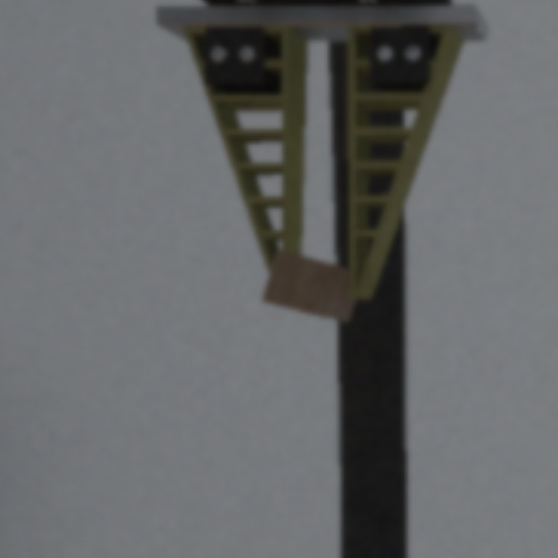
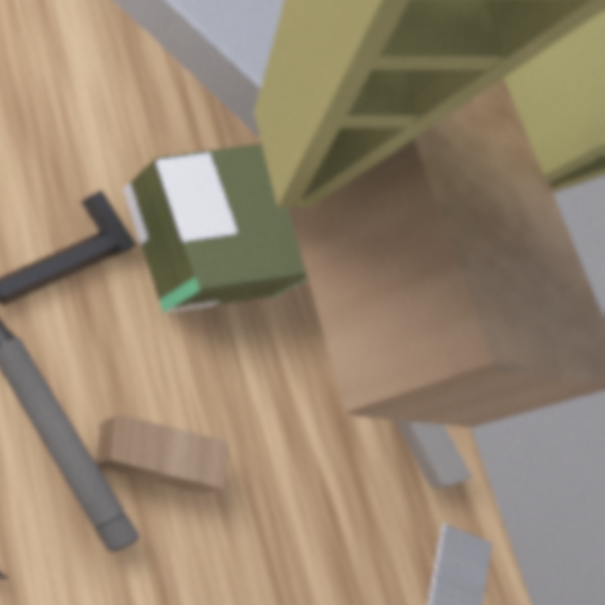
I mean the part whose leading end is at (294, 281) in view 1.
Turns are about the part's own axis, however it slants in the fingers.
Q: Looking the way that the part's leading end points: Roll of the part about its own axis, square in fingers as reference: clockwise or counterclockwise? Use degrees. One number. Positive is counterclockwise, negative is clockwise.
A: 16
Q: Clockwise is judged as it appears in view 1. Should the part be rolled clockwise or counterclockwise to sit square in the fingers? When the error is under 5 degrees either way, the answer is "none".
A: Counterclockwise
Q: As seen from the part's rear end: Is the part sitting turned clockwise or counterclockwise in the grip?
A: Counterclockwise
